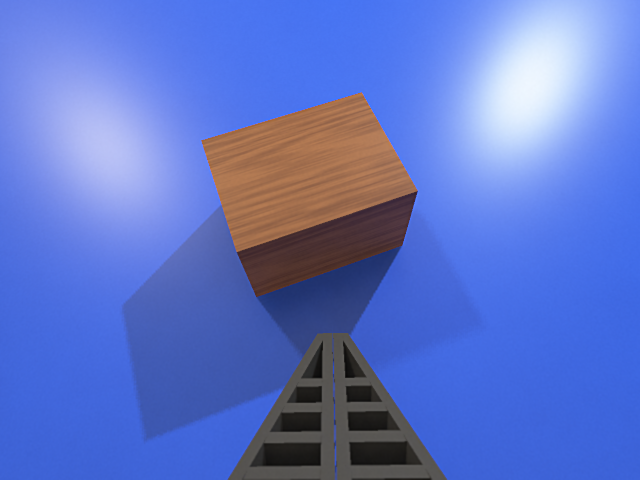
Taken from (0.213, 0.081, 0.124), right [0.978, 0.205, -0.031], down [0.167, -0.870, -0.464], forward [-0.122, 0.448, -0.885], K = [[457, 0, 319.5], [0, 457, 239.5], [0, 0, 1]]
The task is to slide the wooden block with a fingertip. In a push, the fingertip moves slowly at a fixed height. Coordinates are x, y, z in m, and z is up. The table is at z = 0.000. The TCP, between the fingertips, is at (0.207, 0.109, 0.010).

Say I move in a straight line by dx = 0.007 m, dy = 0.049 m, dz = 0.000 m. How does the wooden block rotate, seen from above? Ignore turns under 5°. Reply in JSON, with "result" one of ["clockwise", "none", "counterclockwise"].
{"result": "counterclockwise"}
